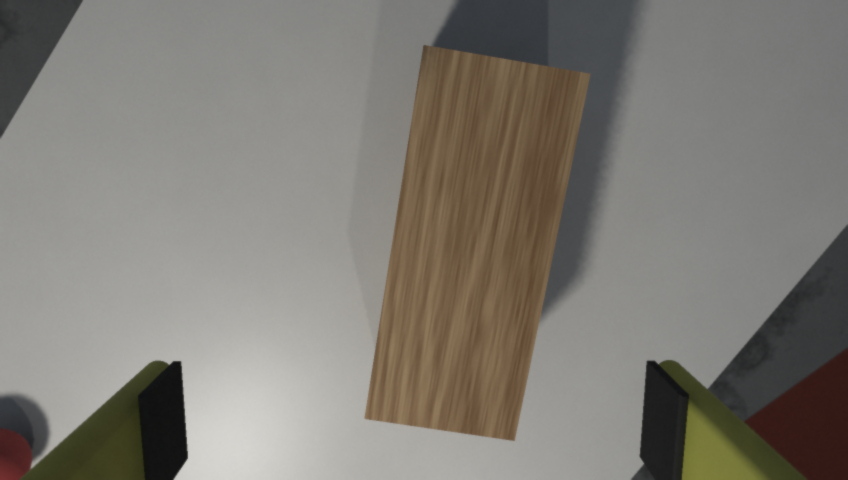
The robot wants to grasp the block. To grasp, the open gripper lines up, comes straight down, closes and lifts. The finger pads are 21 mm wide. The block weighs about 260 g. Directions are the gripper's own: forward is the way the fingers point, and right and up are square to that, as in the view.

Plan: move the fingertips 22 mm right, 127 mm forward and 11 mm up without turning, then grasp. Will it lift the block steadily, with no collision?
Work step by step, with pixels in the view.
Open fingertips: [354, 241] and [585, 241]
Their height above the table: 24 mm
Way in: clear.
The fingers overlap it by 41 mm from their tips.
Width at the pads: 56 mm
Once gripped, the pads press on it about 10° from head-on.
Weight: about 260 g
Center of mass: [464, 237], 3 mm horizontally from the middle of where it's gripped
The pads can hold that.
Answer: Yes
